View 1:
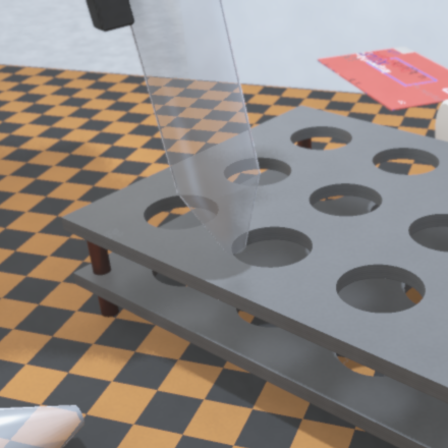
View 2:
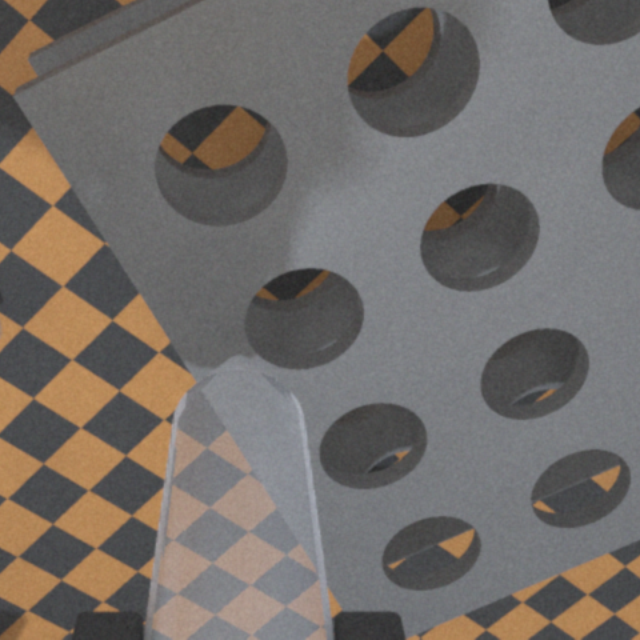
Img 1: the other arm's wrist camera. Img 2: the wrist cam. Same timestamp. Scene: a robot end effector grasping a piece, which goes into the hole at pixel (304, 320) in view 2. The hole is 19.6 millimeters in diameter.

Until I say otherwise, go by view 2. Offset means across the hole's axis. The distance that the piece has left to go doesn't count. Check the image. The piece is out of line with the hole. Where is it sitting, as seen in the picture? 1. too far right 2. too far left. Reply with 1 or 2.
2
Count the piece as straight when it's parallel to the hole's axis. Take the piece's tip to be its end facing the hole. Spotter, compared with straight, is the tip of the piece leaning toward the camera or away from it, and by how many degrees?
Away from the camera, 10°
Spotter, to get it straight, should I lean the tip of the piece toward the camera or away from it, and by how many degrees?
Toward the camera, 10°
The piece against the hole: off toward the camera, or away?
away
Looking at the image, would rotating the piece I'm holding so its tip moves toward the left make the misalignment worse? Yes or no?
No
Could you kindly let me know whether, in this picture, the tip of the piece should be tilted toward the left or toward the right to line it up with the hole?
The tip should be tilted toward the left.
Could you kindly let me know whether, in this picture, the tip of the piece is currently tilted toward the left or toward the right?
The tip is tilted toward the right.
